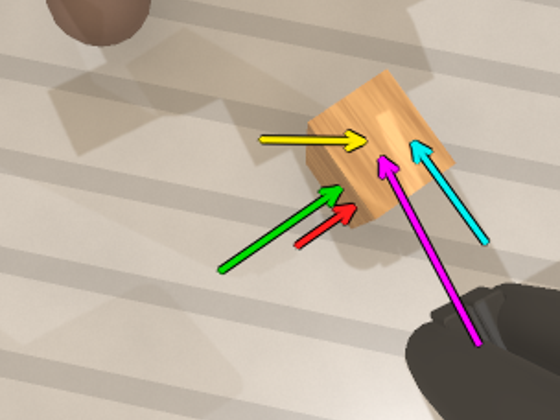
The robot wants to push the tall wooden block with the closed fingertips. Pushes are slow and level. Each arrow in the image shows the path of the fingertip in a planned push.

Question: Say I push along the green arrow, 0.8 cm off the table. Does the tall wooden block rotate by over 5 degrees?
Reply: No.
